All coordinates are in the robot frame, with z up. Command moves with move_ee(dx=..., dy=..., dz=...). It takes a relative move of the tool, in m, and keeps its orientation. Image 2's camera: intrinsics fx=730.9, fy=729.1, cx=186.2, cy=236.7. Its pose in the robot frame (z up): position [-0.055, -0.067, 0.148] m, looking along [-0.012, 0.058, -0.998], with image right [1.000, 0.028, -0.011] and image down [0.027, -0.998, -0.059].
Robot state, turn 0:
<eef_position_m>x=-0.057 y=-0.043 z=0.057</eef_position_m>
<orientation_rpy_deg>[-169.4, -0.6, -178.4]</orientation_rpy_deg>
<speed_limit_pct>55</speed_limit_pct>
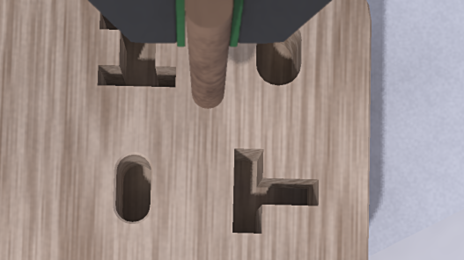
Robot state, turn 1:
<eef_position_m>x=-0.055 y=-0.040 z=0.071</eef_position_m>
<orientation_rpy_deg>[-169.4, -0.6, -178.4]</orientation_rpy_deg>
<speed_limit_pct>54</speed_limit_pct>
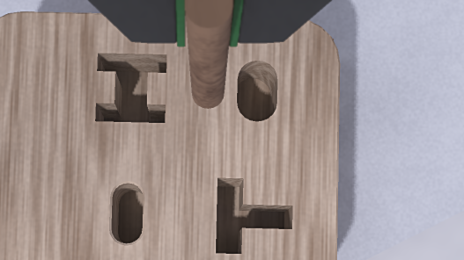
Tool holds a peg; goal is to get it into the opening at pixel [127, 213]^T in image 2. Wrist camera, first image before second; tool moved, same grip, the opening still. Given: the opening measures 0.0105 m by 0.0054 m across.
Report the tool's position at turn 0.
x=-0.057 y=-0.043 z=0.057
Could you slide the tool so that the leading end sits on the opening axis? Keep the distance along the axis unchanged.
move_ee(dx=-0.013, dy=-0.016, dz=0.000)
